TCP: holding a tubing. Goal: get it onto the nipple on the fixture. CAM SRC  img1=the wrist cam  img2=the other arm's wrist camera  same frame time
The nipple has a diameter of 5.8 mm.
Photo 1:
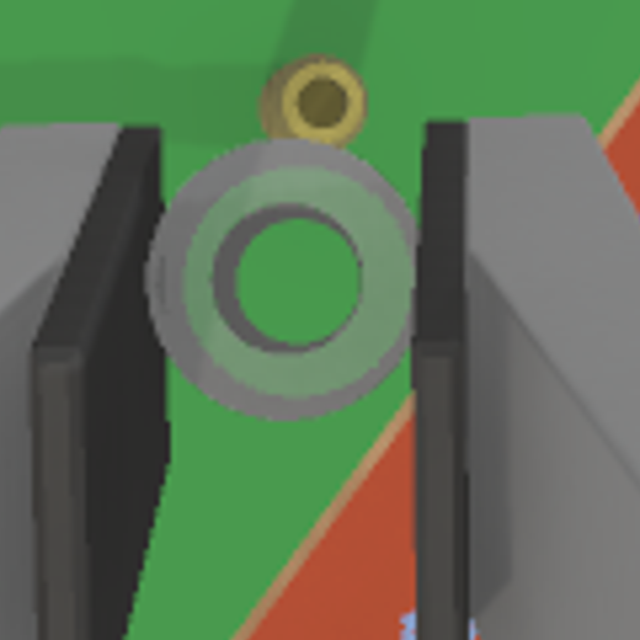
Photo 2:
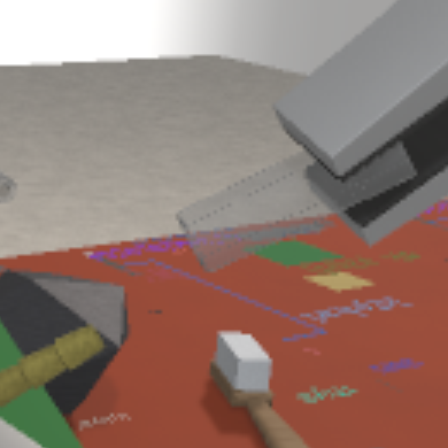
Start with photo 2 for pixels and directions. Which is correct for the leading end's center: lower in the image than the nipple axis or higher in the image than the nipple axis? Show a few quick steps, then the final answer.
Leading end at [192, 243], nipple at [97, 336]
Gap along the axis ≈ 20.4 mm
Pushed straight on, it lands at [86, 301]
Its miss has a component of 35.5 px toward the top of the picture
Scale that way ≈ 6.0 px/mm
Offset = 35.5 / 6.0 = 5.9 mm
Answer: higher
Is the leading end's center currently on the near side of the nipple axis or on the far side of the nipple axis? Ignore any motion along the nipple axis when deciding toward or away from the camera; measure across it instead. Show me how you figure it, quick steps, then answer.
Leading end at [192, 243], nipple at [97, 336]
Gap along the axis ≈ 20.4 mm
Pushed straight on, it lands at [86, 301]
Its miss has a component of 8.1 px to the far side
Scale that way ≈ 1.12 px/mm
Offset = 8.1 / 1.12 = 7.2 mm
Answer: far side
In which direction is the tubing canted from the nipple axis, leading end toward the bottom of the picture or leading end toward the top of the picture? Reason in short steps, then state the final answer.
Leading end at [192, 243]
30 mm back along its center line: [363, 160]
If it were straight, that would be at [357, 151]
The difference has a component of 11.1 px toward the bottom of the picture
At about 6.29 px/mm, that's 11.1 / 6.29 = 1.8 mm
Its tail end leans asin(1.8 / 30) = 3° that way, so its leading end points toward the top of the picture
Answer: up
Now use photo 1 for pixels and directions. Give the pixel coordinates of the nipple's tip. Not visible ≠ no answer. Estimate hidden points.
[322, 103]
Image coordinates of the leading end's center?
[298, 281]
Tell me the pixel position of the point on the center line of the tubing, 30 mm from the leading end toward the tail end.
[289, 279]
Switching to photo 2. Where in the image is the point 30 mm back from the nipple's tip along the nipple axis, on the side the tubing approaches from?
[260, 247]
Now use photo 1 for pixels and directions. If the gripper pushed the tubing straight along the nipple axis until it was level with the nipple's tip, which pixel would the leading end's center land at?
[285, 268]
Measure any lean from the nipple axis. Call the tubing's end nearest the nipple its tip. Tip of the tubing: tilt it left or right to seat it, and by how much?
Left by 3°
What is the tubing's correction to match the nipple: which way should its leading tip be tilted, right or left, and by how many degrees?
Left, 3 degrees
